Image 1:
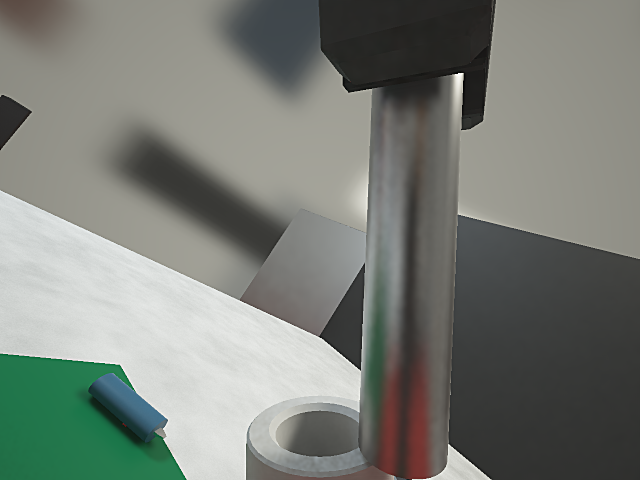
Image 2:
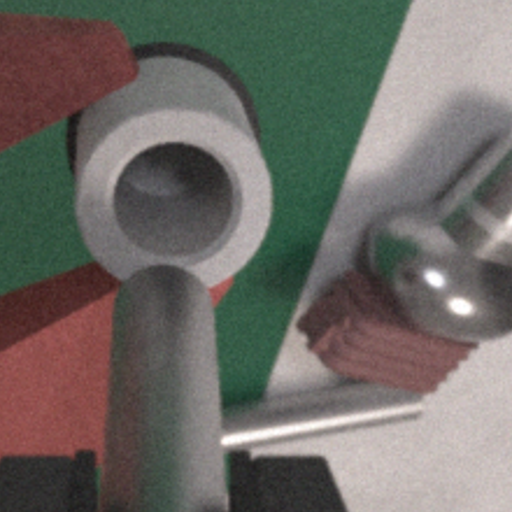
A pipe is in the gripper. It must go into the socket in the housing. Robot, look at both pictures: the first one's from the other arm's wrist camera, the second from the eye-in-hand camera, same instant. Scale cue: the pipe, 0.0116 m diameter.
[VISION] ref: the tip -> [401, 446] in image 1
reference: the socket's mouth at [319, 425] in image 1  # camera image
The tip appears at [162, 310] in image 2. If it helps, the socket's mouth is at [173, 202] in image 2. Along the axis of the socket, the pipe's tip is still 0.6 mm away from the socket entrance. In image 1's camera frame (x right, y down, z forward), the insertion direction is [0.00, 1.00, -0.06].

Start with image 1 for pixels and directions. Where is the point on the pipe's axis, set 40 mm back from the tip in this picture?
[413, 149]

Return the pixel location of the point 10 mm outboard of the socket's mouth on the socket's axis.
[319, 359]

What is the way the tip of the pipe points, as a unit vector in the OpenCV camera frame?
[-0.04, 1.00, 0.01]

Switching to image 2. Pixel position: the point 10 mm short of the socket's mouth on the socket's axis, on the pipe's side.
[178, 229]

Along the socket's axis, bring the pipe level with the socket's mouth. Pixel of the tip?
[162, 309]

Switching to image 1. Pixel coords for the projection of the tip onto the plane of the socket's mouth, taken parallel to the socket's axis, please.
[401, 451]

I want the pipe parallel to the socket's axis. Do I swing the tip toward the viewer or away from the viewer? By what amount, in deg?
Toward, 3.5°

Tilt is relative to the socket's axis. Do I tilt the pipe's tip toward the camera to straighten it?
Yes.

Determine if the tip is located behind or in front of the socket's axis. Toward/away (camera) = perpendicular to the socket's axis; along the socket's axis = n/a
In front

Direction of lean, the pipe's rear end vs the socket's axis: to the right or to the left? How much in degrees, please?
Right, 2.6°

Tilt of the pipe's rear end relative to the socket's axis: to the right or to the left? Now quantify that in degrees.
Right, 2.6°
